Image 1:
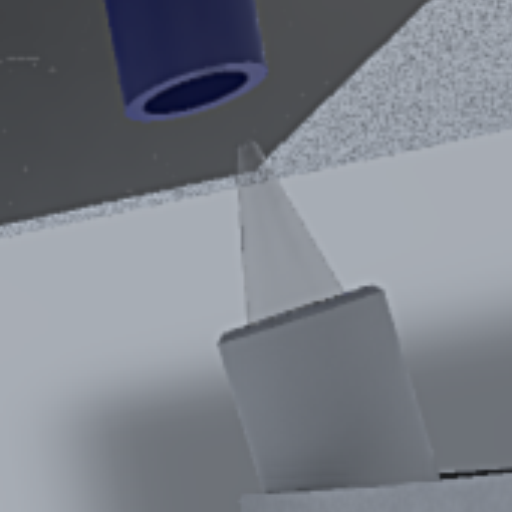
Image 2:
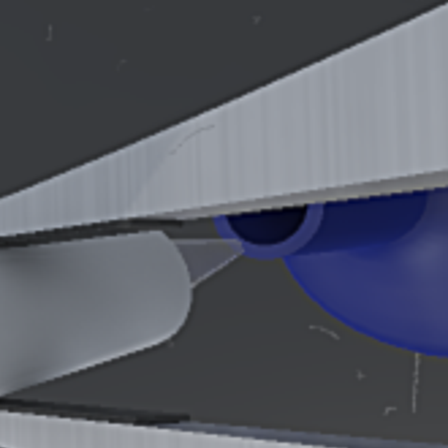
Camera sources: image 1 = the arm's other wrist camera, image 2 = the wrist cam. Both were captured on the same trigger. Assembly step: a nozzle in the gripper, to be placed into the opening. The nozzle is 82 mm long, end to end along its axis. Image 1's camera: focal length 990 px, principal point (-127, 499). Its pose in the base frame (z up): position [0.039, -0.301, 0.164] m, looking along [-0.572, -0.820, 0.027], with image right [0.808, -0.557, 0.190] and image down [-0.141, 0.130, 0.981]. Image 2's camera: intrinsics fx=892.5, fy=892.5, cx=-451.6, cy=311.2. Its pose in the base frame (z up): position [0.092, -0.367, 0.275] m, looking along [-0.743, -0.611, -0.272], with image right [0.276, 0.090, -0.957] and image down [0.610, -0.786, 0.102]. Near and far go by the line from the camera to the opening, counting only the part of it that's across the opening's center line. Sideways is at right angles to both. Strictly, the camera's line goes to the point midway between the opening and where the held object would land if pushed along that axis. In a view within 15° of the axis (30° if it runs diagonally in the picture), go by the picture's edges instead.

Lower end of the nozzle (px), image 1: (244, 143)
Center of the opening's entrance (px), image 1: (194, 93)
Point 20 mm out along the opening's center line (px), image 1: (224, 254)
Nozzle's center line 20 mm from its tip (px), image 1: (291, 296)
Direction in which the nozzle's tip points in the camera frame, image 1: [-0.32, -0.94, -0.07]
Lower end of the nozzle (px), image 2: (235, 247)
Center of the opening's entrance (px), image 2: (264, 206)
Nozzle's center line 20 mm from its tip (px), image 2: (139, 277)
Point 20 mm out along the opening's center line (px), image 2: (167, 215)
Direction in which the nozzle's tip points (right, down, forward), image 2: [0.93, -0.24, 0.27]
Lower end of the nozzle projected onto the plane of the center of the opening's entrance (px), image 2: (266, 244)
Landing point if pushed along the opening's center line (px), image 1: (234, 90)
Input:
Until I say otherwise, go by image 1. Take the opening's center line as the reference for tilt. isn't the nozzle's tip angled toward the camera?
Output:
yes
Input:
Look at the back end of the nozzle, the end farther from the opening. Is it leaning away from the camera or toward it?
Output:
Away
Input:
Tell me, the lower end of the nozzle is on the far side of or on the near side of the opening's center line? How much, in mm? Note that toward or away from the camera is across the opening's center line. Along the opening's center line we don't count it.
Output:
4.0 mm to the far side
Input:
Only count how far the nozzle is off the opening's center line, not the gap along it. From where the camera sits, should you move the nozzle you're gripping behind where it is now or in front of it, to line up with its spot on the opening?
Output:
In front
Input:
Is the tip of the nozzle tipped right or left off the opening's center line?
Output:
Left
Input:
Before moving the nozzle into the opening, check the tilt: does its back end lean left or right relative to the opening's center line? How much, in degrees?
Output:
6 deg right
